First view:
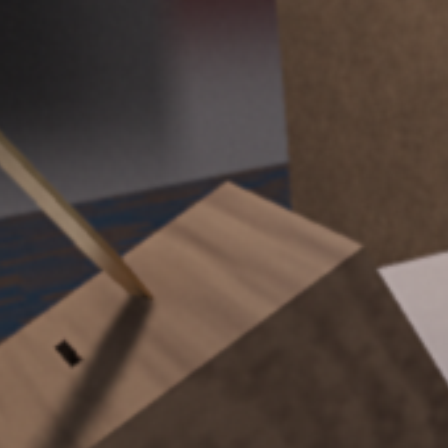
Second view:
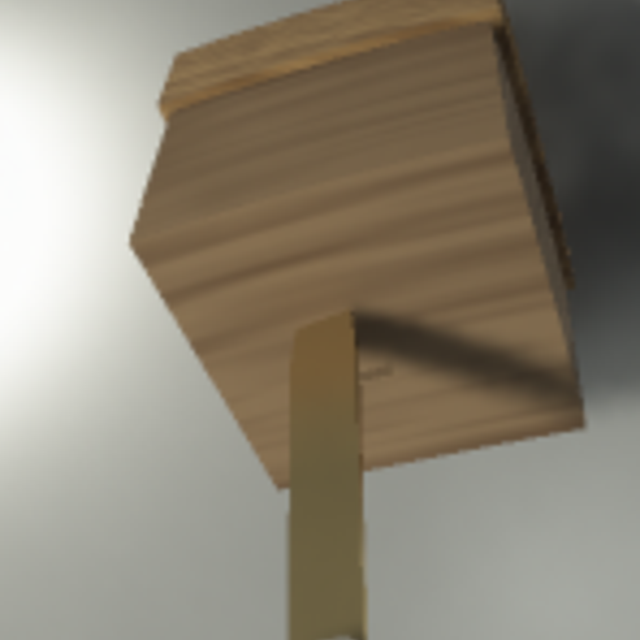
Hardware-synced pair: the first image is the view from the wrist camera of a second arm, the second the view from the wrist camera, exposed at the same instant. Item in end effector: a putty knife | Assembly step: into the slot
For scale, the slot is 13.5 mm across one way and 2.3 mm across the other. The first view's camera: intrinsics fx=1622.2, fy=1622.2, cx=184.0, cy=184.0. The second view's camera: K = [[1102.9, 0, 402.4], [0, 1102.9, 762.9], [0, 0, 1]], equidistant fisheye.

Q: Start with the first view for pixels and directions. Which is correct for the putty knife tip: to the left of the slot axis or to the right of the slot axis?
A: right
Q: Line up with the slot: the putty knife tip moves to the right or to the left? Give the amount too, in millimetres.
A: left, 15 mm
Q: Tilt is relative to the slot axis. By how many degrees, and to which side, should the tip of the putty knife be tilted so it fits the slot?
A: 9.3° to the left
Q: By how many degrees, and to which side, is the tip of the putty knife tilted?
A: 9.3° to the right
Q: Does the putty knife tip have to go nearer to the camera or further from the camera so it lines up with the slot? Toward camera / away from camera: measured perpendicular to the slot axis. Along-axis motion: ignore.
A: nearer
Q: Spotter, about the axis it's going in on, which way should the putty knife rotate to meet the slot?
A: Clockwise
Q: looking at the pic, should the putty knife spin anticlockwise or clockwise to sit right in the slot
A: clockwise
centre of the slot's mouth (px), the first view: [68, 353]
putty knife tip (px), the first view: [141, 295]
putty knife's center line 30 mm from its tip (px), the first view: [15, 164]
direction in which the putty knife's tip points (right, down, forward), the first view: [0.65, 0.70, 0.30]
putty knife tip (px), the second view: [323, 320]
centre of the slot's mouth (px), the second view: [356, 377]
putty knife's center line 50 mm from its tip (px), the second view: [326, 574]
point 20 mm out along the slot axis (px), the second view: [353, 457]
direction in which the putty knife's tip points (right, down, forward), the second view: [-0.04, -0.95, 0.32]
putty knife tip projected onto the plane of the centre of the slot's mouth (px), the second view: [323, 318]
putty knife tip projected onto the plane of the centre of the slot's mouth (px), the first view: [142, 297]
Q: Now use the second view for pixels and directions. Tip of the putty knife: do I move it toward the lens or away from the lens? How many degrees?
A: Away from the lens, 8.7°
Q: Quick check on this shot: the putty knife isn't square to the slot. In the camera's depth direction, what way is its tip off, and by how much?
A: Toward the camera, 8.7°
